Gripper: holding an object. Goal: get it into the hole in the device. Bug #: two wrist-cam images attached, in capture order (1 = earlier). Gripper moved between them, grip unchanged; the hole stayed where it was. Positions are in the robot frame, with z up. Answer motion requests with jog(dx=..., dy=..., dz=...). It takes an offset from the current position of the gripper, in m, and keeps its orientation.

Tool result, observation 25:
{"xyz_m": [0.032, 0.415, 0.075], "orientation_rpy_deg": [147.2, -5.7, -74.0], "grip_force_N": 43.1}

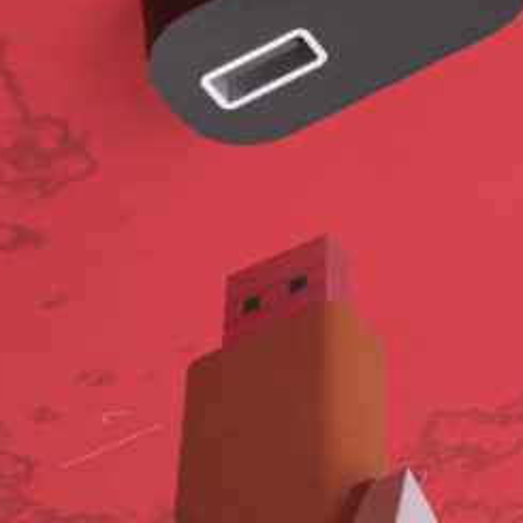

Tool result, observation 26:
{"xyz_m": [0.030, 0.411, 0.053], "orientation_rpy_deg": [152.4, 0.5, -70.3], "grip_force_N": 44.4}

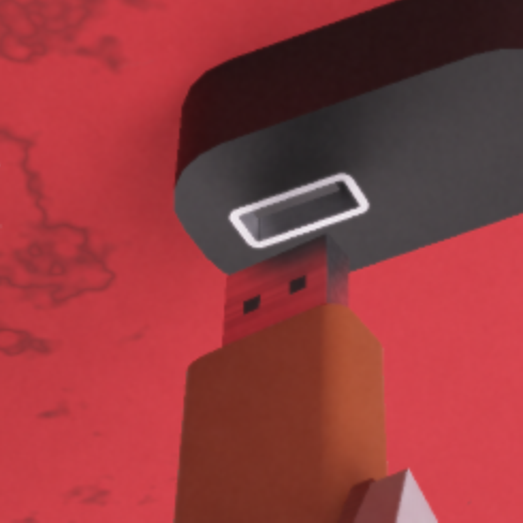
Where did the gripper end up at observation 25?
[0.032, 0.415, 0.075]

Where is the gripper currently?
[0.030, 0.411, 0.053]

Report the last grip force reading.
44.4 N

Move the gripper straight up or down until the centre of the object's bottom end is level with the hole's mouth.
jog(dx=0.000, dy=0.000, dz=-0.007)
